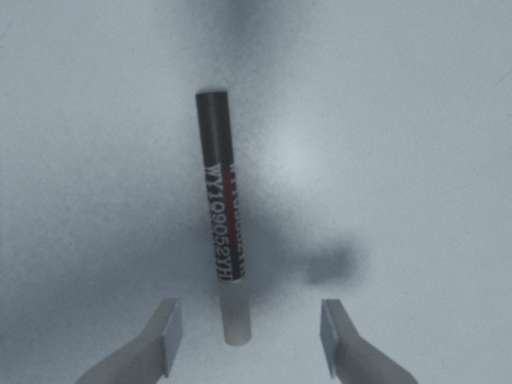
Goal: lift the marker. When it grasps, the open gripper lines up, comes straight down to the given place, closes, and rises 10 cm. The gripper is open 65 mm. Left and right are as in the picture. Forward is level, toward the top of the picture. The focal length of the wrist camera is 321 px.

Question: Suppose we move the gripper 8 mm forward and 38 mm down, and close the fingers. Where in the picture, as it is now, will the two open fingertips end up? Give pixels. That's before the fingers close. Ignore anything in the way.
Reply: (197, 264) and (309, 265)

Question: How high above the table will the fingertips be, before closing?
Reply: 3 mm

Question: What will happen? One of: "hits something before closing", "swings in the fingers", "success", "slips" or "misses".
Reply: success

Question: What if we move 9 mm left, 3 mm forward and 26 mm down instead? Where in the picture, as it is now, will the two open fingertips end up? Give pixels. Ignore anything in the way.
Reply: (177, 282) and (295, 283)

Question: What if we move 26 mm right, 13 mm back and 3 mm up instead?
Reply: (236, 345) and (375, 346)

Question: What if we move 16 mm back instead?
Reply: (184, 345) and (318, 346)
